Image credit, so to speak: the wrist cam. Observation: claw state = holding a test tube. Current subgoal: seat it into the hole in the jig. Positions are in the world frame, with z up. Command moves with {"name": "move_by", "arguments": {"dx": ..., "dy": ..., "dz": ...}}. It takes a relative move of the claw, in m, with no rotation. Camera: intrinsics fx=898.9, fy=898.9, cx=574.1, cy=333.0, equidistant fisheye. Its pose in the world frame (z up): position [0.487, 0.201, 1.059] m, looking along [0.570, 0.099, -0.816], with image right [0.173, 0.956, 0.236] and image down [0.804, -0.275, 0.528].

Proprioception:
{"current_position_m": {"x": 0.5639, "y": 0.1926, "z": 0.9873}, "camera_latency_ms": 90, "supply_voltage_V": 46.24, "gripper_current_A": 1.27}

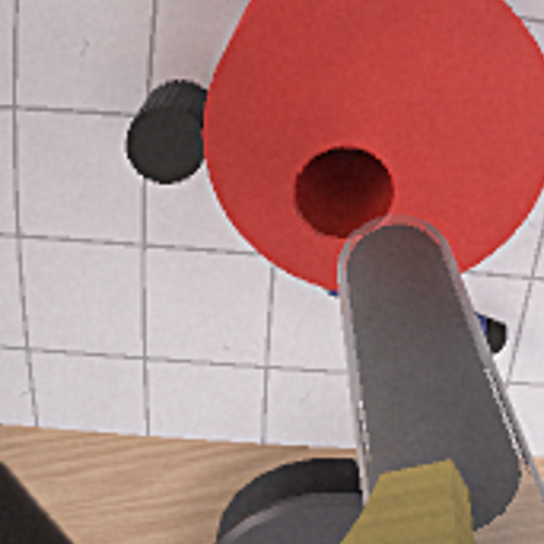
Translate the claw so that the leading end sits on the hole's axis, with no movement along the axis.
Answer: {"name": "move_by", "arguments": {"dx": 0.0016, "dy": -0.0101, "dz": 0.0000}}
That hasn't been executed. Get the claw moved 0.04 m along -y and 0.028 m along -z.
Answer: {"name": "move_by", "arguments": {"dx": 0.0000, "dy": -0.0400, "dz": -0.0280}}
